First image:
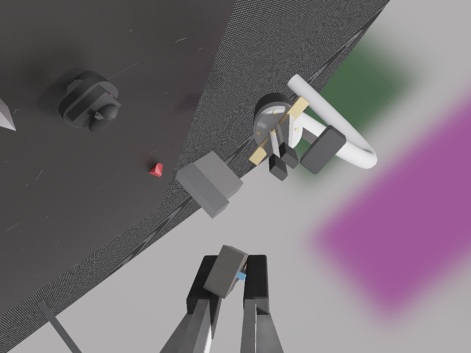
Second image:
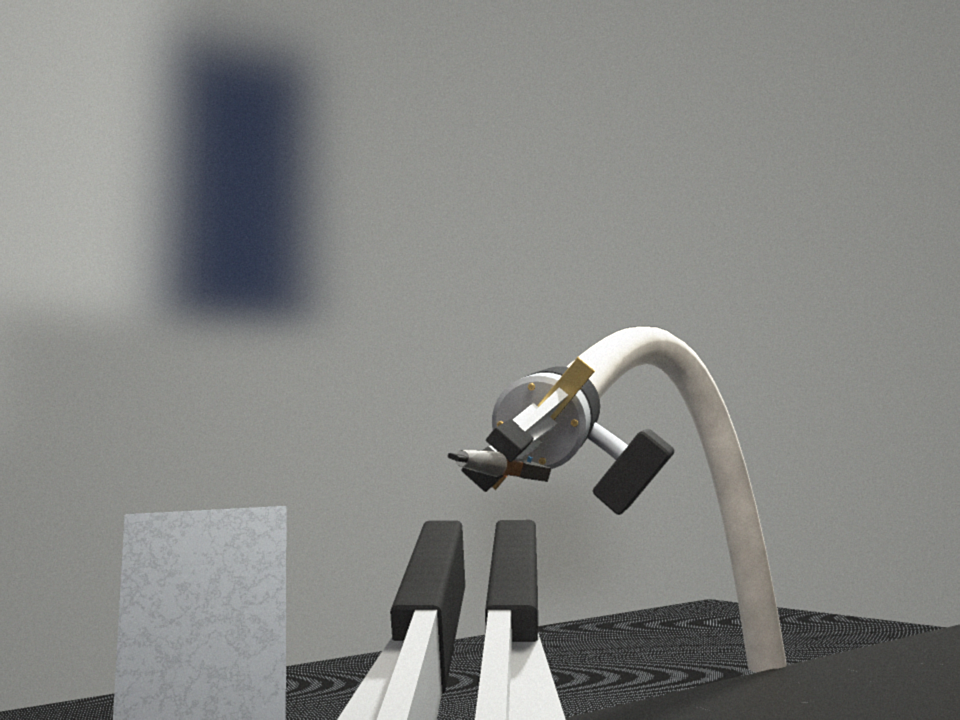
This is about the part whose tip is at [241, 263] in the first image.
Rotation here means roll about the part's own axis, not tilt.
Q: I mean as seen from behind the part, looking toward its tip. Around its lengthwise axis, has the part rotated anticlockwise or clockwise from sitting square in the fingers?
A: Clockwise
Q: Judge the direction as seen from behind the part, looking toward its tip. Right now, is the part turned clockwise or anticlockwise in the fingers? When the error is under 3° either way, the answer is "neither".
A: Clockwise
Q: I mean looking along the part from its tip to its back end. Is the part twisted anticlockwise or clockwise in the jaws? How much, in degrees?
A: Anticlockwise, 26°
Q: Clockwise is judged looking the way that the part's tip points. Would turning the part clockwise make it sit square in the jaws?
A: No
